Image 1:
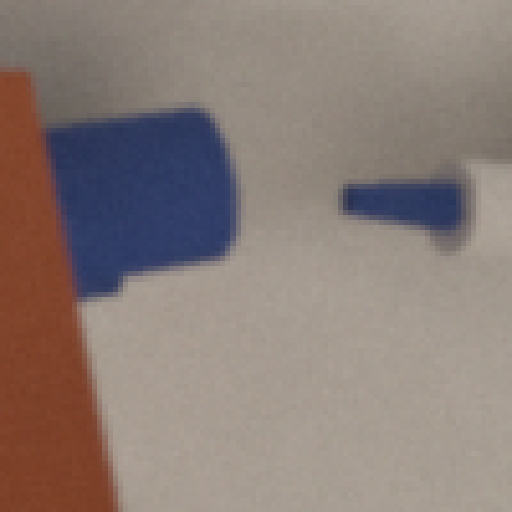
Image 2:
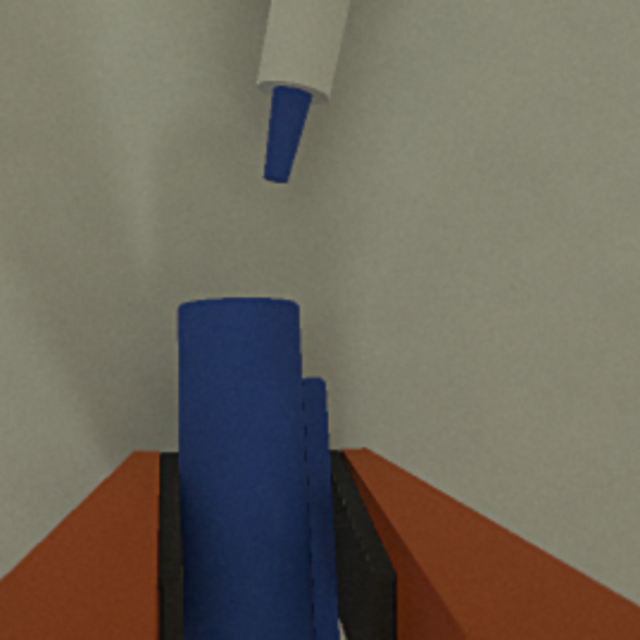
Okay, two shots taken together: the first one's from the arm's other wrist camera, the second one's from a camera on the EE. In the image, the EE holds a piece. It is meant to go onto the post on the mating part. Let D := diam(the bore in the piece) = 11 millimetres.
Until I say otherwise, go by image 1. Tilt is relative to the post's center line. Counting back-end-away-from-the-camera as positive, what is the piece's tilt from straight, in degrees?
3 degrees
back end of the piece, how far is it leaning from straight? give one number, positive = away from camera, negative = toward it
+3°
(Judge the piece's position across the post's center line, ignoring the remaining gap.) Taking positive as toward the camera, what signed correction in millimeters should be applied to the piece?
-2.0 mm
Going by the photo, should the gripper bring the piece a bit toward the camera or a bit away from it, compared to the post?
A bit away from the camera, 2.0 mm.
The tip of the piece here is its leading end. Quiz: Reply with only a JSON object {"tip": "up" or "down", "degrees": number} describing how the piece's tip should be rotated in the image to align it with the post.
{"tip": "down", "degrees": 13}
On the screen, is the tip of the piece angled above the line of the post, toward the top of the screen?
Yes
